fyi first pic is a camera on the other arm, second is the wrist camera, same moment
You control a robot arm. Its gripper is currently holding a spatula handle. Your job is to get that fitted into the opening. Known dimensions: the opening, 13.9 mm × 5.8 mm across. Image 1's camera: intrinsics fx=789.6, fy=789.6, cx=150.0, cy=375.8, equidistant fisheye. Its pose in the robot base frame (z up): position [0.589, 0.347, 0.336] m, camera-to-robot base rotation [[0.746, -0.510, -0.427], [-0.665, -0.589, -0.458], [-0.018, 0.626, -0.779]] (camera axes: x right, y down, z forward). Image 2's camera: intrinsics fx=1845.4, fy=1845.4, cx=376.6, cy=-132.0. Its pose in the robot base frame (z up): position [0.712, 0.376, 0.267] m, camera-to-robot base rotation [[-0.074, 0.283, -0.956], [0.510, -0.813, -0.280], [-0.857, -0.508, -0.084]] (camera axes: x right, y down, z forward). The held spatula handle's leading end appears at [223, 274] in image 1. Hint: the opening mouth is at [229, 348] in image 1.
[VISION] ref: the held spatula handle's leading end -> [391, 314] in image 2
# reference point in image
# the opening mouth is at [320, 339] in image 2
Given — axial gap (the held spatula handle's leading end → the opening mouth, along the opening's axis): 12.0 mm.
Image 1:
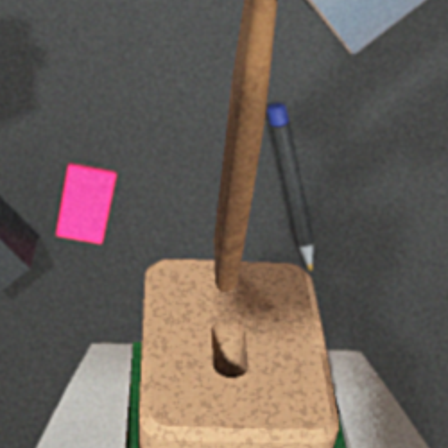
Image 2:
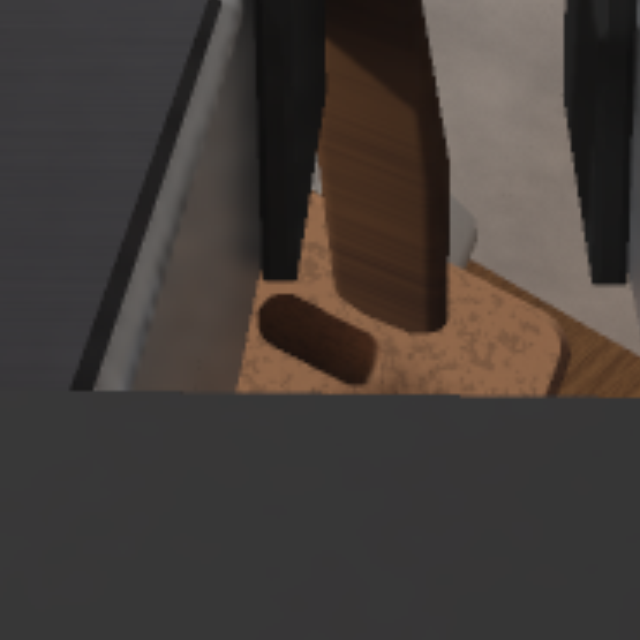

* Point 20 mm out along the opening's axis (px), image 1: [240, 252]
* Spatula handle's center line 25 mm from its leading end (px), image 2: [385, 207]
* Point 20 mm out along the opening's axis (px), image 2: [359, 286]
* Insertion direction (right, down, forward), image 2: [-0.21, 0.47, 0.86]
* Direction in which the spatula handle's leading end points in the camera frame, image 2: [0.03, 0.57, 0.82]
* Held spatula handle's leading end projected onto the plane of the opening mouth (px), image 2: [366, 344]
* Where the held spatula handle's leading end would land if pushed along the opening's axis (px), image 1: [217, 329]

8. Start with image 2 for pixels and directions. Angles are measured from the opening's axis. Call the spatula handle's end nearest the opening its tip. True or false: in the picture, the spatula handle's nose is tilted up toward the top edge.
False

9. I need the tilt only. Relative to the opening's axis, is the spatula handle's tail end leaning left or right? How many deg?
14 degrees left
